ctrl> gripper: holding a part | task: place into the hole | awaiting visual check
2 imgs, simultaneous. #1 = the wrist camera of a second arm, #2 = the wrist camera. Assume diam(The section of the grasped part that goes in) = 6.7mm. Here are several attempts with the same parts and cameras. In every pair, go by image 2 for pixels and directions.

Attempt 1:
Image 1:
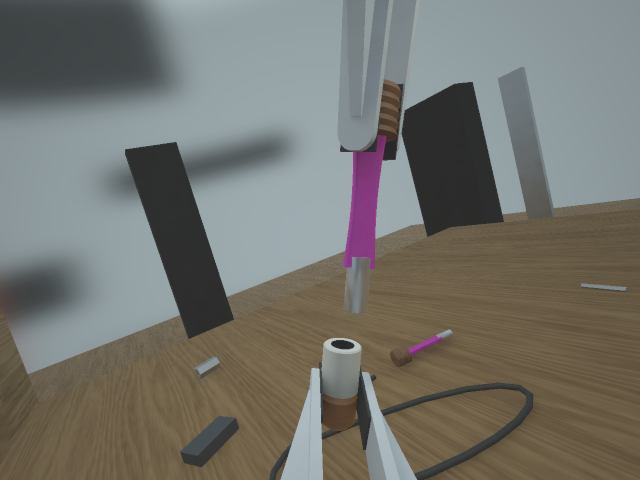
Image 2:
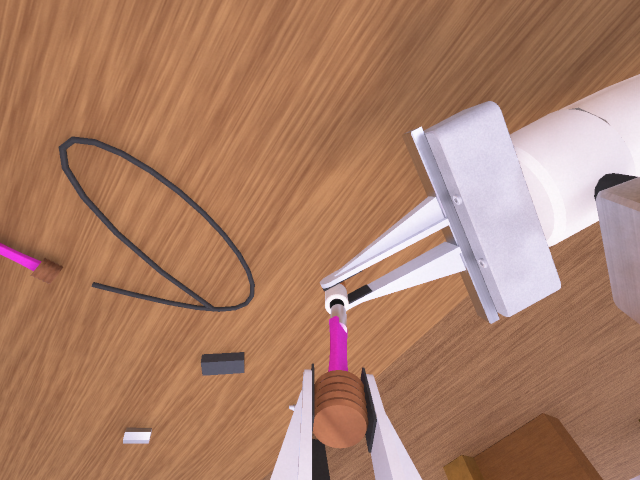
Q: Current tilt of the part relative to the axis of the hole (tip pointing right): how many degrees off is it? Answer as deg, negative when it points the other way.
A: +2
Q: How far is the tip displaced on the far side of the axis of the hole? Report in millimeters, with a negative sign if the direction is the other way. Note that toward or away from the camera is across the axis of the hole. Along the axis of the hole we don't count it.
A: -3
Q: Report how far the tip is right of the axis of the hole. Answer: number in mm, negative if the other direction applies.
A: 0
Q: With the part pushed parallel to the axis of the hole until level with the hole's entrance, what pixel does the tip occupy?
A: (337, 299)

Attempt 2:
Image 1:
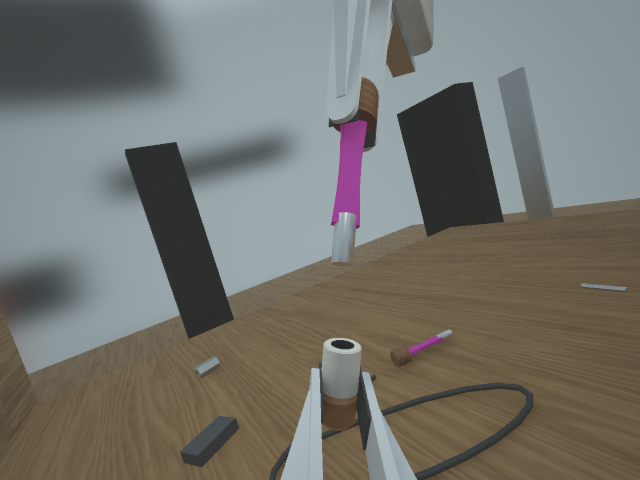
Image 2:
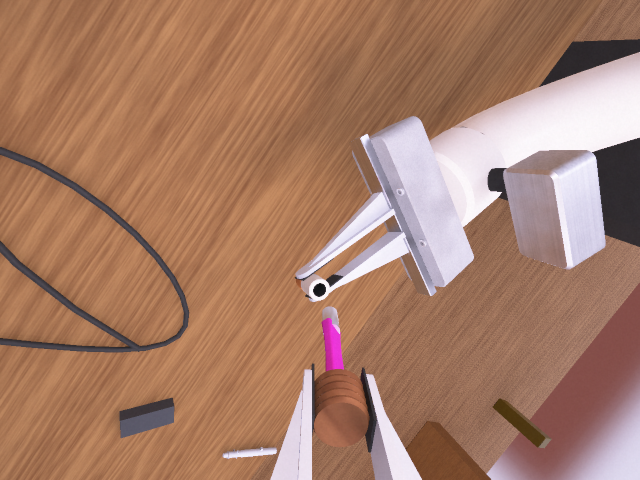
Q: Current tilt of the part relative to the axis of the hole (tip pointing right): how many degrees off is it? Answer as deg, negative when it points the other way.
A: +19
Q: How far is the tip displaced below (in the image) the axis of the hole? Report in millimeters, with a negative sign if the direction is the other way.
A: +4
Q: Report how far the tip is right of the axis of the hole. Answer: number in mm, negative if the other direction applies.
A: -4
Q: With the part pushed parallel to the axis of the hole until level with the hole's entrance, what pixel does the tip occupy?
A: (312, 298)
